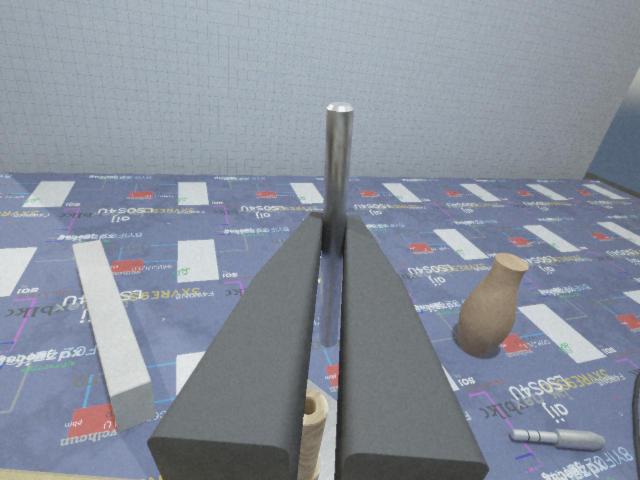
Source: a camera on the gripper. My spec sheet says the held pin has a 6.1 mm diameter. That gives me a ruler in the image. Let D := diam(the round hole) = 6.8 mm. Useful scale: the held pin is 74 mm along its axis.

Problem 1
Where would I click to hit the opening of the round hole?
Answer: [307, 405]
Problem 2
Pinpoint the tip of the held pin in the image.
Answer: [327, 341]
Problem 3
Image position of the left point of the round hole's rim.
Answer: [298, 403]
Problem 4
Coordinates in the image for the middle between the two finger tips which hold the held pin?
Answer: [334, 228]
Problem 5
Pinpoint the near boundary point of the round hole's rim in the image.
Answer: [306, 413]
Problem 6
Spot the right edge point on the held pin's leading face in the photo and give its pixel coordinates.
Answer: [334, 342]
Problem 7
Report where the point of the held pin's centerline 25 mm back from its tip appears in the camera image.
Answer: [331, 280]
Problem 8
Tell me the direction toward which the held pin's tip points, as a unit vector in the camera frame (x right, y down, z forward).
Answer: [-0.04, 0.85, 0.53]
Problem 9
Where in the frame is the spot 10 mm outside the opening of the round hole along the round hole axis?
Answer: [310, 387]
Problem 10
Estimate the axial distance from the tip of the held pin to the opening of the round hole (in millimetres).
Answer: 32.3
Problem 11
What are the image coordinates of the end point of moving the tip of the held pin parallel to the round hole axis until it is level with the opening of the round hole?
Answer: [315, 405]
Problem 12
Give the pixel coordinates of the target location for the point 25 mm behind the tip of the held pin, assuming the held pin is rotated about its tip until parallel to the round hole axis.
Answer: [339, 279]
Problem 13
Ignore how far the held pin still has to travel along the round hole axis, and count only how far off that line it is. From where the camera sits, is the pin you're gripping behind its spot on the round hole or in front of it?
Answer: Behind
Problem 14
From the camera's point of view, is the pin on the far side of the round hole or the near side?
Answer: The far side
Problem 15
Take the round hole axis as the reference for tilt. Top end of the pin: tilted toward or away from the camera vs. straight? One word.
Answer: toward
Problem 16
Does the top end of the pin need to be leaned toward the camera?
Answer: No
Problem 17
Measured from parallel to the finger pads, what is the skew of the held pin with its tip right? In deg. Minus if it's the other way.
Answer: 1
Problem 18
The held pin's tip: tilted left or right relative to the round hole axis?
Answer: right
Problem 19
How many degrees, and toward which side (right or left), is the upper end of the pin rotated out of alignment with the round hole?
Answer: 5° to the left
